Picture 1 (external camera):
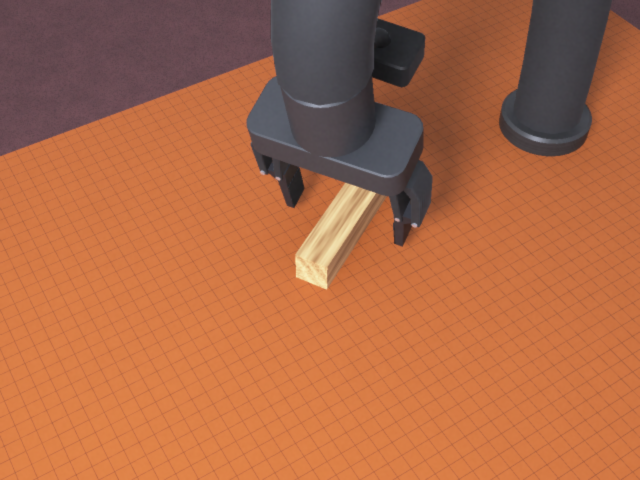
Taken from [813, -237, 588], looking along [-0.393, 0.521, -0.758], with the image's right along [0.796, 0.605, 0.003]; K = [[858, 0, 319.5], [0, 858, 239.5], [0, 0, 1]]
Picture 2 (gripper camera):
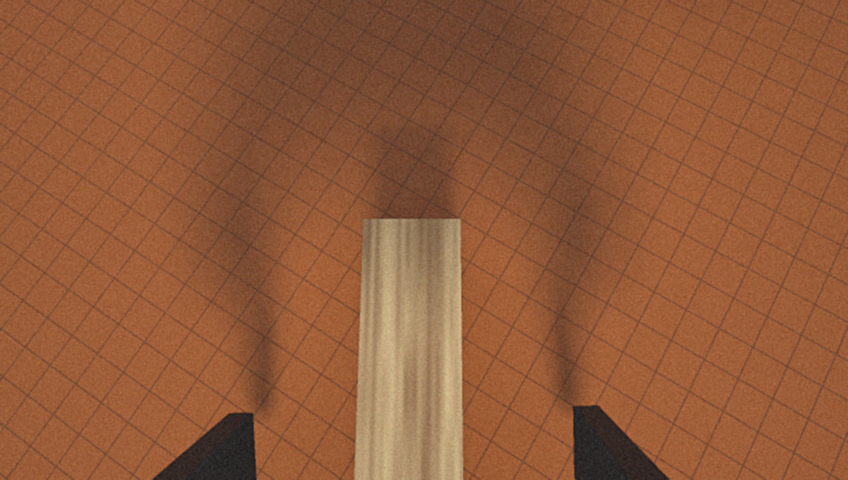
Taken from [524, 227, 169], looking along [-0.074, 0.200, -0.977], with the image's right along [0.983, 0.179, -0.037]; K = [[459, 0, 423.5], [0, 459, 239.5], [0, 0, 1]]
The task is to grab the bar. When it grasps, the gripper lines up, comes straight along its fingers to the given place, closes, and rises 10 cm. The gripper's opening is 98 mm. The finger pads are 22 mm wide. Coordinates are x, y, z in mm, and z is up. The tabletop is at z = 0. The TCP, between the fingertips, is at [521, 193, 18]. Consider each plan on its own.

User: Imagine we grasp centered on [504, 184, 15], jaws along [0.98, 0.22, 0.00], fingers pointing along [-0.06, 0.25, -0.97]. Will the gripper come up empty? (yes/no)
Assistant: no

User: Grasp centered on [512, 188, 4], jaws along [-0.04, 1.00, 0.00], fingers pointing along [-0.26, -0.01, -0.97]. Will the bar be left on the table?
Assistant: Yes.

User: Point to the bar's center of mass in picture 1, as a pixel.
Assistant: [347, 218]

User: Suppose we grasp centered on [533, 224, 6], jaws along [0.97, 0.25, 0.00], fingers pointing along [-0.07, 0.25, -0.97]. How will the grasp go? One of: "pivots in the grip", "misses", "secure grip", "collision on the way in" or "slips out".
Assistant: secure grip

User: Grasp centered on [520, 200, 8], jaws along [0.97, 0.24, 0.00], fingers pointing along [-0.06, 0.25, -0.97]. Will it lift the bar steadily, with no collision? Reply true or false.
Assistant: true

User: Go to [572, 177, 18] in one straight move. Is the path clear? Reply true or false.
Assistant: false

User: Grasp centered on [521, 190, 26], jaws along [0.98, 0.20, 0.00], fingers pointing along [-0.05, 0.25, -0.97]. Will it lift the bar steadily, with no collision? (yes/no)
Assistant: yes

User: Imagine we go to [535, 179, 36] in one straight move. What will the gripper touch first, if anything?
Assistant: Nothing

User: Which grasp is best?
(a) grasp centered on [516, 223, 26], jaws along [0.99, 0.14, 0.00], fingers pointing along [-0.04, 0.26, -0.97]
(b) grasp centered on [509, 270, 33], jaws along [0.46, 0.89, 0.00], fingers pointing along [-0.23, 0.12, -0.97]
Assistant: (a)

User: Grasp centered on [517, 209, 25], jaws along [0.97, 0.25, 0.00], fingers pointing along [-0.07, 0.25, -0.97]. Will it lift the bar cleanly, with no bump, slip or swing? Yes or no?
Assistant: Yes
